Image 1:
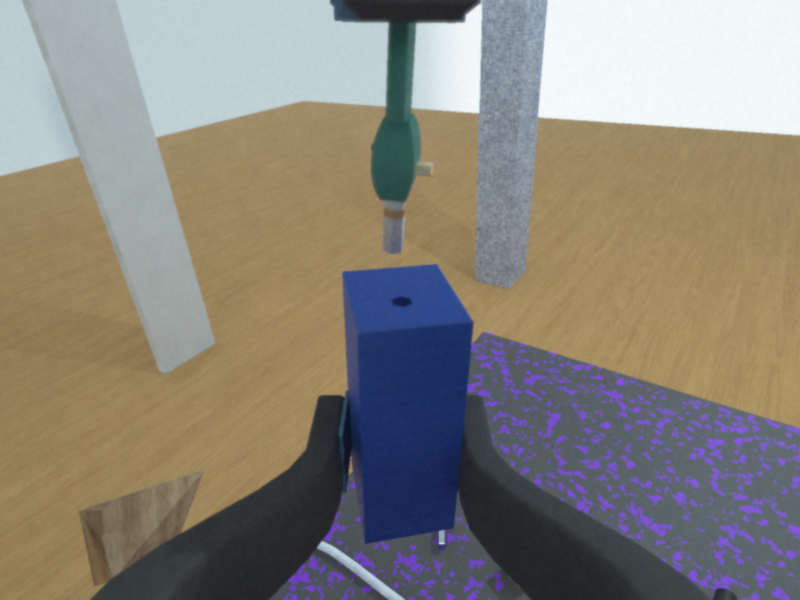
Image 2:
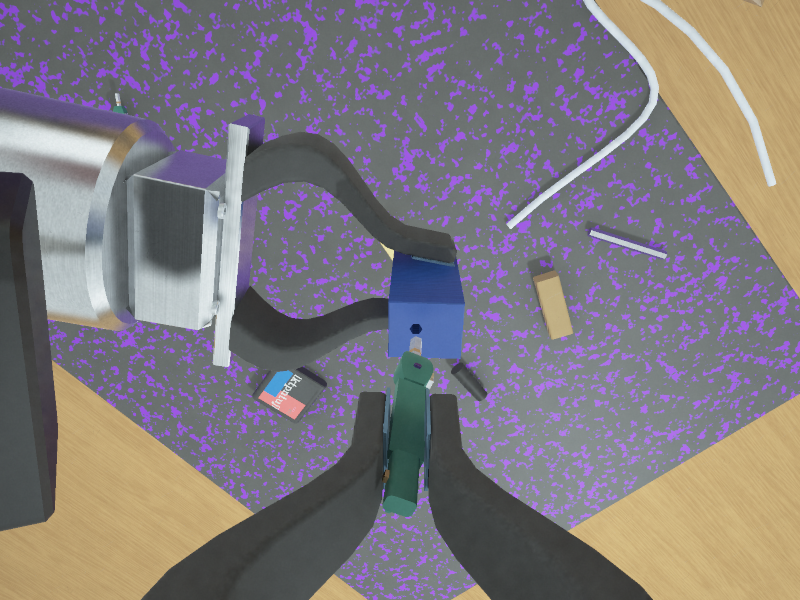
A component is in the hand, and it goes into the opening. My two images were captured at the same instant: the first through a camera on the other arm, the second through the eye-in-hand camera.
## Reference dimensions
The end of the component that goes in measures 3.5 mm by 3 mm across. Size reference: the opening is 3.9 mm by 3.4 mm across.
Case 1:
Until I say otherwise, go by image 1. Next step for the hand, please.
Tilt the component's rear end 2° to the left and 3° away from the viewer, pivoting on its tip. Twist it 20° anticlockwise, as seen from its rear end. Move the component 1.6 mm to the right. Then push it straight in.
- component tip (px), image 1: (392, 249)
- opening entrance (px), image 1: (401, 301)
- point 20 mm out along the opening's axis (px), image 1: (403, 188)
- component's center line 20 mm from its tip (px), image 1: (398, 123)
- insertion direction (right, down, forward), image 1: [-0.01, 0.87, 0.50]
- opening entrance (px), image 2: (415, 329)
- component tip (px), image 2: (416, 341)
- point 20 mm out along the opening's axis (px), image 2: (415, 366)
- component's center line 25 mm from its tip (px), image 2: (410, 397)
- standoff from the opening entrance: 9.8 mm
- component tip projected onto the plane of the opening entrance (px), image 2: (416, 324)
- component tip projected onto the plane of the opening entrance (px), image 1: (392, 302)
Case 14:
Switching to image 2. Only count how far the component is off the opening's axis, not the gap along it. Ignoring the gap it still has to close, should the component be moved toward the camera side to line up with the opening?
No
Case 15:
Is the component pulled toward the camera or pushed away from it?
pulled
